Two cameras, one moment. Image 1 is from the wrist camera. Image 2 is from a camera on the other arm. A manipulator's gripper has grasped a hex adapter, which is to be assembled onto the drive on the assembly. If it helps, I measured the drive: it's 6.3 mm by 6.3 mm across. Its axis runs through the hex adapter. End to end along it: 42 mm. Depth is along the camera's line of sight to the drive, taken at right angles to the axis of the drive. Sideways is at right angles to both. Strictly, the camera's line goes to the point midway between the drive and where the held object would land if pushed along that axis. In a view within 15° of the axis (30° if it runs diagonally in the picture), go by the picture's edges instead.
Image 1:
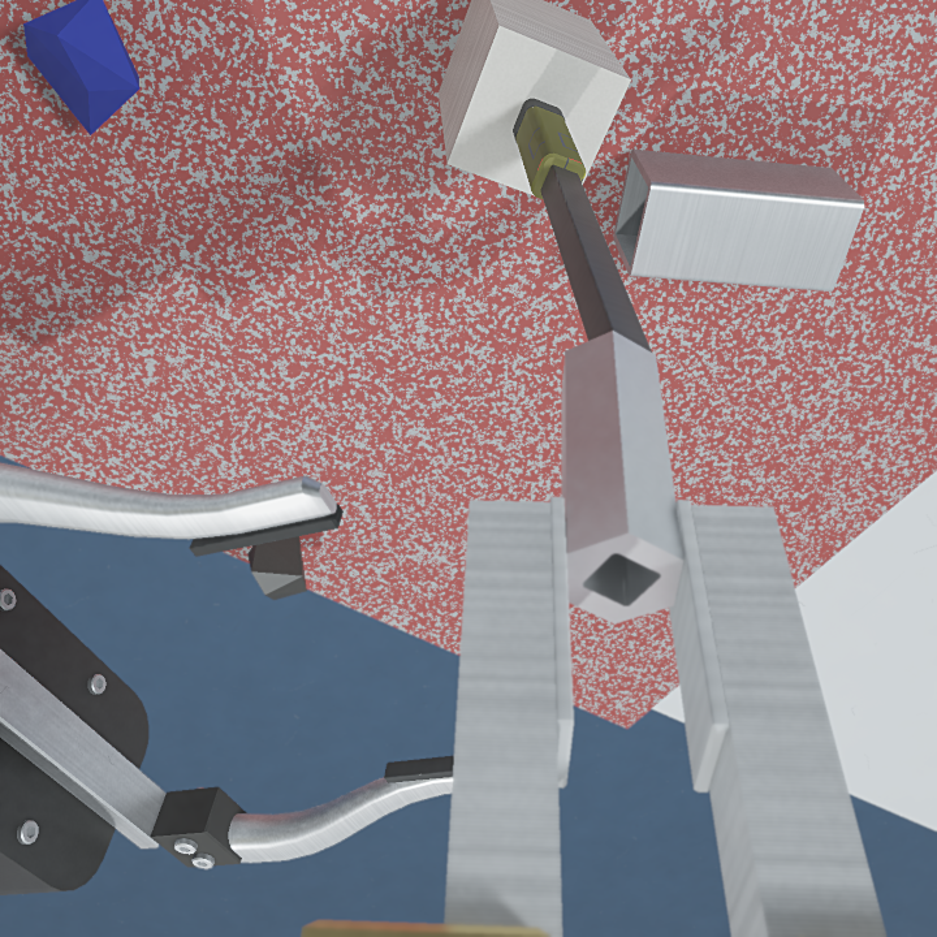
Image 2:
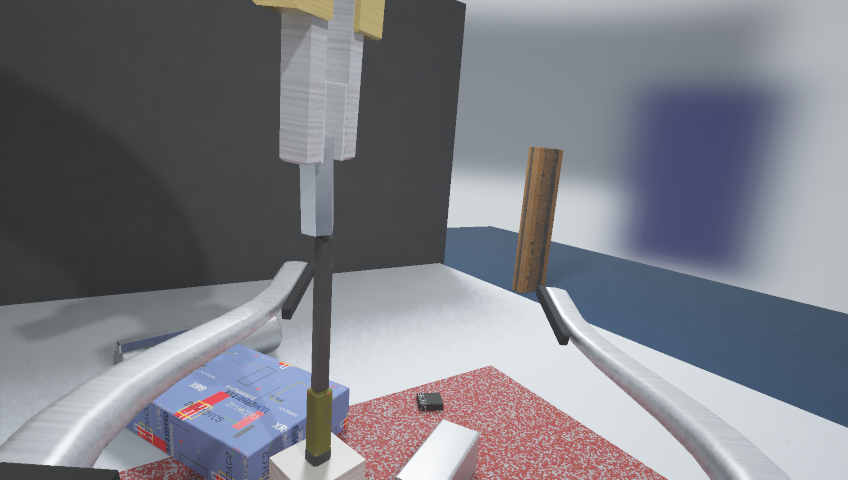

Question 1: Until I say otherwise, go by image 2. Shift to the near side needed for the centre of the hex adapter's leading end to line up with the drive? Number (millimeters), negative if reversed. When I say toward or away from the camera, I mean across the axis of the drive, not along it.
-2.4

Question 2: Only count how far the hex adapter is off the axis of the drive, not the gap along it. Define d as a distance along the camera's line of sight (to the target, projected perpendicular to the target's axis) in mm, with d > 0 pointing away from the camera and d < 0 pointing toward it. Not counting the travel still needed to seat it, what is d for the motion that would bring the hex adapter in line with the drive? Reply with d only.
2.4

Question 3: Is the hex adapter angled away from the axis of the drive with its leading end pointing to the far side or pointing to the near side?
far side

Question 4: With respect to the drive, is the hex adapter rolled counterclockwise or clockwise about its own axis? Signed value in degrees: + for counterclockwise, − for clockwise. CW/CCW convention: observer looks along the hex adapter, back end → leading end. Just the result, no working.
-9

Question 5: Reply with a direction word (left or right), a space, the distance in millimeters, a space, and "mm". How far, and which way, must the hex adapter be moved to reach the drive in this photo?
right 2.8 mm

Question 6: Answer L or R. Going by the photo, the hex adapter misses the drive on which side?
L
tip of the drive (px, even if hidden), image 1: (628, 371)
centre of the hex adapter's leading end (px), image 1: (607, 373)
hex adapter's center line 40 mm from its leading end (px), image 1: (620, 570)
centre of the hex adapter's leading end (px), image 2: (317, 231)
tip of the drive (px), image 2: (324, 235)
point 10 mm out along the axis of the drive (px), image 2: (324, 213)
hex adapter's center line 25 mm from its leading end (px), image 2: (317, 175)
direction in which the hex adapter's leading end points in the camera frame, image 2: [-0.08, 0.94, 0.33]
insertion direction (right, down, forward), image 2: [-0.08, 0.98, 0.20]
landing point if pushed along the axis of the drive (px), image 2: (317, 235)
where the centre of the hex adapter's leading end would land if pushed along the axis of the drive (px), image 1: (605, 366)
